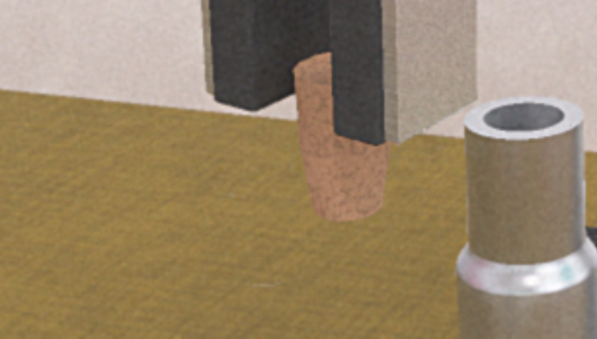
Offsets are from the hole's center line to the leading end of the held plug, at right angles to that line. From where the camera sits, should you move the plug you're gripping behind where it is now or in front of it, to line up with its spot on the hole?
Behind
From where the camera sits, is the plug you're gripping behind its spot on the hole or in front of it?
In front
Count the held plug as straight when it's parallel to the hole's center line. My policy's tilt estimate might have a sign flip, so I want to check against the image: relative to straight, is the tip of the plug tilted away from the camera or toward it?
The tip is tilted away from the camera.
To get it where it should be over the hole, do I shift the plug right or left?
right
